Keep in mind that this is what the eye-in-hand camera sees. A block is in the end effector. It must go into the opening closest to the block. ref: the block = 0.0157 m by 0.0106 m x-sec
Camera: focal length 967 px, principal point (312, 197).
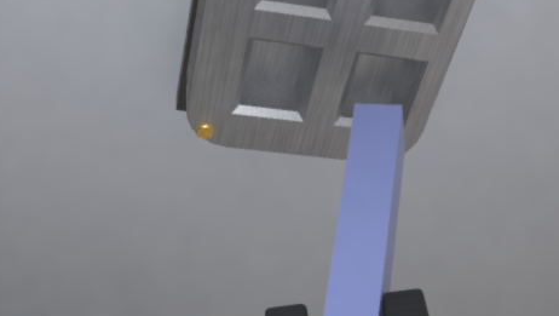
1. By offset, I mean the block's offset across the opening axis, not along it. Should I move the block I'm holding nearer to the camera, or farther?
I should move it farther.
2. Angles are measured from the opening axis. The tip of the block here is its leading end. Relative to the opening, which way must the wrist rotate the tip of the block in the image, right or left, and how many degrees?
Left, 14 degrees
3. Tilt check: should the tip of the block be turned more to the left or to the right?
left
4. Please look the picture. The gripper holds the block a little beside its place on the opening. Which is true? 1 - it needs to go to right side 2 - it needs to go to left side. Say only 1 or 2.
1
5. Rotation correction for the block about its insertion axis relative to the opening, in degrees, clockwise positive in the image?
+19
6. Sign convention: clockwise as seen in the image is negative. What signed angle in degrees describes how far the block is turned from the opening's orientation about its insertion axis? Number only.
19
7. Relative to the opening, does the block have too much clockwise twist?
No.
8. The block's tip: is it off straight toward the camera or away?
Toward, by 7°.
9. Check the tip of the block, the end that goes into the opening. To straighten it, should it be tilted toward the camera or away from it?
Away from it
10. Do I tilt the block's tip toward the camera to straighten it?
No.
